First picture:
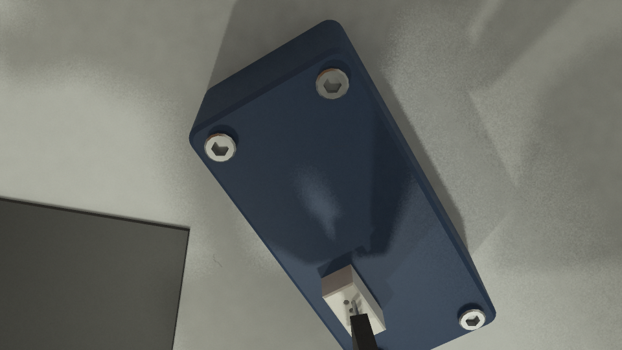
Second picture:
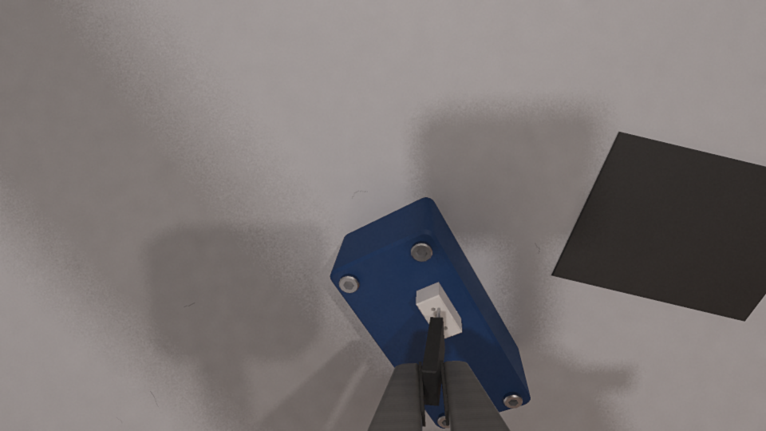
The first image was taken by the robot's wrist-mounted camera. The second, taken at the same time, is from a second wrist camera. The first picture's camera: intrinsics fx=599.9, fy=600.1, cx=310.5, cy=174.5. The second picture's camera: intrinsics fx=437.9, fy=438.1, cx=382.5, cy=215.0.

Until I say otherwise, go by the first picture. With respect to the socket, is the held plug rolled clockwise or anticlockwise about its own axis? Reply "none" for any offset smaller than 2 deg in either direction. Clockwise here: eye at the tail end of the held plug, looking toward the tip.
clockwise
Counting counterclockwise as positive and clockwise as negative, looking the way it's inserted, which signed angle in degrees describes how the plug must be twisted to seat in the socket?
24.1°
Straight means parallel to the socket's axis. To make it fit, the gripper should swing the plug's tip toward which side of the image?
Right
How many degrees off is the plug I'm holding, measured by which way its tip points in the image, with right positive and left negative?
-5.5°
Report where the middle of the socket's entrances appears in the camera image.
[354, 314]
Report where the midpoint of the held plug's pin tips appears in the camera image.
[354, 315]
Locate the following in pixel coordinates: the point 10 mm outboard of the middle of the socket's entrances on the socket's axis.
[359, 347]
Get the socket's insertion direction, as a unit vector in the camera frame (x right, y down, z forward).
[-0.03, -0.45, 0.89]
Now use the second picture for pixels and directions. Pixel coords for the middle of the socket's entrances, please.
[439, 319]
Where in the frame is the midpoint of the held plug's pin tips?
[439, 319]
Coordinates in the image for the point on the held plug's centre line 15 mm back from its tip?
[434, 355]
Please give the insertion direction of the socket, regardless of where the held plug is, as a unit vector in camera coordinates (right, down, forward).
[0.10, -0.44, 0.89]
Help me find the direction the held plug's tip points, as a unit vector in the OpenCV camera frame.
[0.20, -0.42, 0.88]
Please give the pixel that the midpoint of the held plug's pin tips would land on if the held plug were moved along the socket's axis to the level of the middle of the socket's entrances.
[439, 319]
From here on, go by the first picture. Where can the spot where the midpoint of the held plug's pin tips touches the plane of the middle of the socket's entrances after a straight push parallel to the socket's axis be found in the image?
[354, 314]
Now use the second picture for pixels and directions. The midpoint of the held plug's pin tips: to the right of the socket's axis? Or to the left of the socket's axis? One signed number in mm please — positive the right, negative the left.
0
